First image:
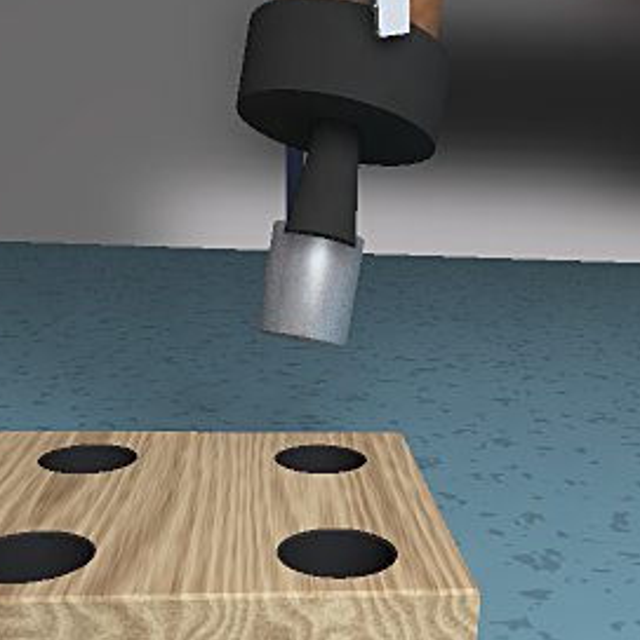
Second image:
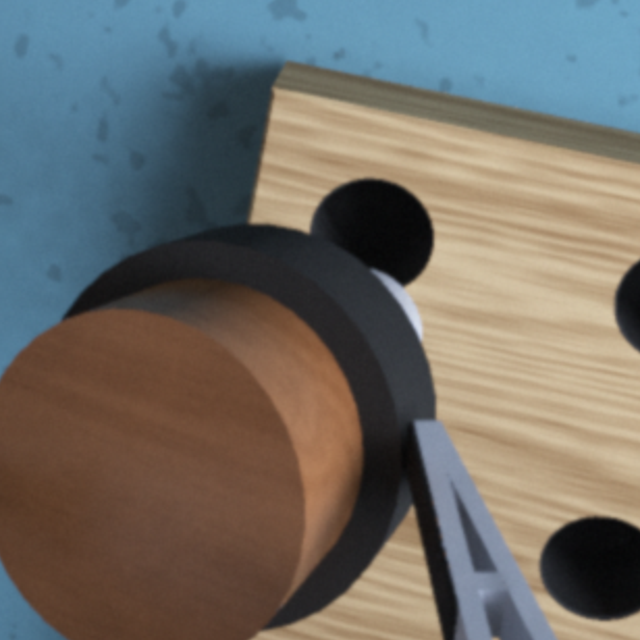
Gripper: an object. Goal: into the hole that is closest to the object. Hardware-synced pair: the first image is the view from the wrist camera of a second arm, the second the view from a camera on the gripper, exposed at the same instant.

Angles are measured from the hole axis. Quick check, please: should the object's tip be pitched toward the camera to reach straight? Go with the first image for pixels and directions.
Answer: No

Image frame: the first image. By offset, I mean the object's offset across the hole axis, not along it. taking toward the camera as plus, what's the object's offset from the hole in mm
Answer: +1 mm

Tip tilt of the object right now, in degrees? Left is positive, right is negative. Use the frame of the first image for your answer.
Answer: +9°

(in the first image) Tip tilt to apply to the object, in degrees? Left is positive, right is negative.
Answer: -9°

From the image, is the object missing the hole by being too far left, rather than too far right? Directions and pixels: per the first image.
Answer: Yes
